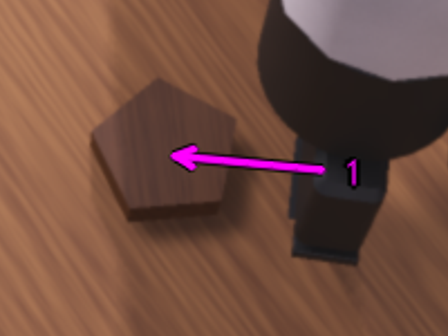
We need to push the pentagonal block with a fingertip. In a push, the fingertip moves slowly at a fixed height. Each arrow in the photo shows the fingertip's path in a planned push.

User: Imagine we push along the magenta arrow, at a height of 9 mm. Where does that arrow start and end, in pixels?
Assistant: From (321, 169) to (175, 155)

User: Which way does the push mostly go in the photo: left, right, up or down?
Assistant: left

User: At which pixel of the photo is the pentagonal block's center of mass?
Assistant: (165, 154)

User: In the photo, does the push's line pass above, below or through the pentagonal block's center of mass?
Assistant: Through it

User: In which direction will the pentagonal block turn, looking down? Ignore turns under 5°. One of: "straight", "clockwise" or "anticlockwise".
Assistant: straight
